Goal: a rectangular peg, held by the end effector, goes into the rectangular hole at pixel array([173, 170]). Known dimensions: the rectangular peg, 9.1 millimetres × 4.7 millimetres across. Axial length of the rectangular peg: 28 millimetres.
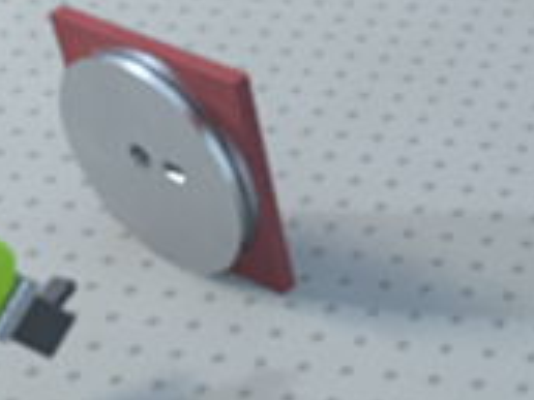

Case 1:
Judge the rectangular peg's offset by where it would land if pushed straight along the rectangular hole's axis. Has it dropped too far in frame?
Yes

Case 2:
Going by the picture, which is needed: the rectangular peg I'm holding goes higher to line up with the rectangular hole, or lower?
higher

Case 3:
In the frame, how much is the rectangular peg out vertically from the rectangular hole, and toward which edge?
11 mm, toward the bottom edge

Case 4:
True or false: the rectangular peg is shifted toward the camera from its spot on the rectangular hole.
False
